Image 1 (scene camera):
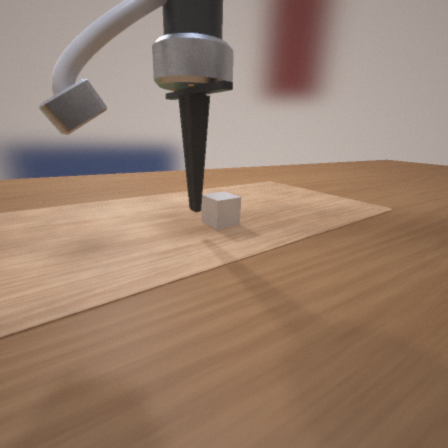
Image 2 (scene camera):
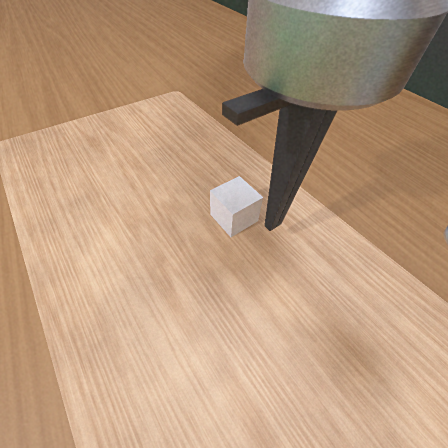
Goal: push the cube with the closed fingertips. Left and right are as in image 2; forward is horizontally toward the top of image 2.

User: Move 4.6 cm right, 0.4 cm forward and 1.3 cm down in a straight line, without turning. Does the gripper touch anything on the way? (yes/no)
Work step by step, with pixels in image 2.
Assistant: Path of the gripper's tip: (272, 226) to (319, 231)
Height above the table: 2.4 cm to 1.1 cm
Nothing is in the way.
Answer: no
